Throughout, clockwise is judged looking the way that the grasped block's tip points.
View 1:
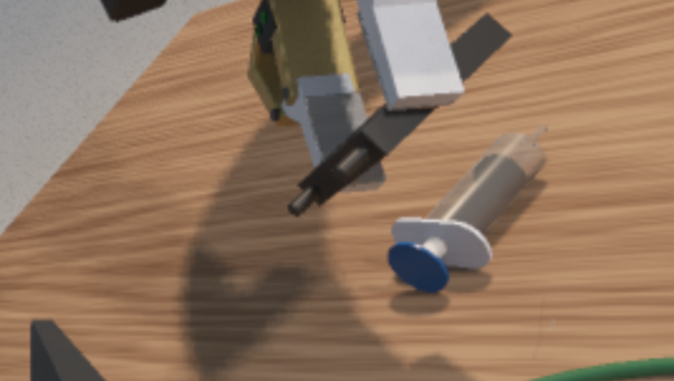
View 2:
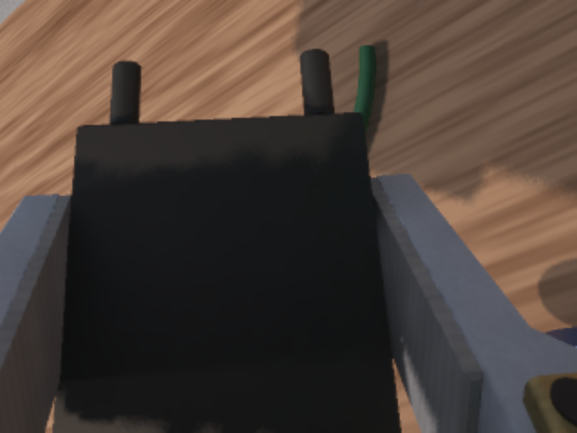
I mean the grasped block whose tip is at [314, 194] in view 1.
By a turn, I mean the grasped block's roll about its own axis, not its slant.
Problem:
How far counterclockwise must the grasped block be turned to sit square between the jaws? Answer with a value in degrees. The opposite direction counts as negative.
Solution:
-8
